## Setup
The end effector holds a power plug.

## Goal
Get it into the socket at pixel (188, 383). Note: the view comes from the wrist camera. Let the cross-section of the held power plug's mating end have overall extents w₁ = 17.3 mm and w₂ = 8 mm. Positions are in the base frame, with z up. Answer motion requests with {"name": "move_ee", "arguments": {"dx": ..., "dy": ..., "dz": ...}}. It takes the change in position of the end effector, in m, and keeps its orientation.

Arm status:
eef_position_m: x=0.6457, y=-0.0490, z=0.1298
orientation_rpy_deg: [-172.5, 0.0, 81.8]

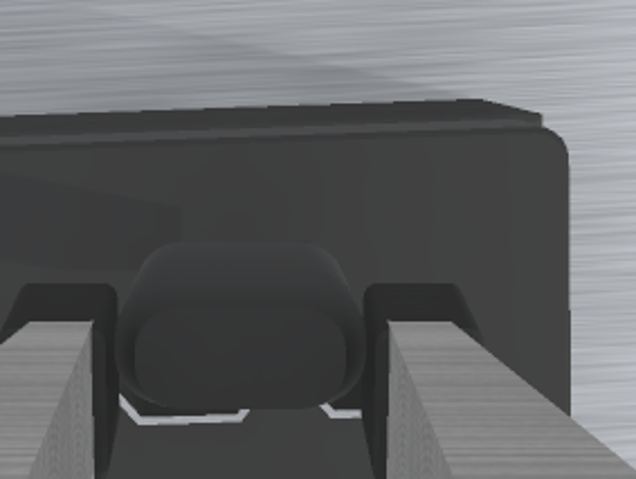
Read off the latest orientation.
[-172.5, 0.0, 81.8]

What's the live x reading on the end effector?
0.6457 m
